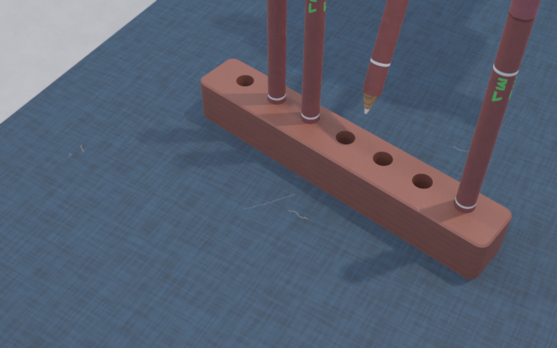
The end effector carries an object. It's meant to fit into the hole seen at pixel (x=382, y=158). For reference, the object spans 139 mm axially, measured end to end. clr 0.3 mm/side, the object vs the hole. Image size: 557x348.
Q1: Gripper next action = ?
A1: Tilt the object's upper end 8° left and 19° toward the camera, pivoting on its leading end. Move the object 11.1 mm right and 10.3 mm toward the camera. Then slide it straight in.
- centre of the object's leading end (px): [365, 113]
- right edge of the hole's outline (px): [392, 160]
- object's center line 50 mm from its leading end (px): [394, 12]
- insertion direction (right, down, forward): [0.00, 0.68, 0.73]
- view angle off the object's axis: 68°
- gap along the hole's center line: 18.2 mm
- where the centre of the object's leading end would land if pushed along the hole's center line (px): [362, 140]
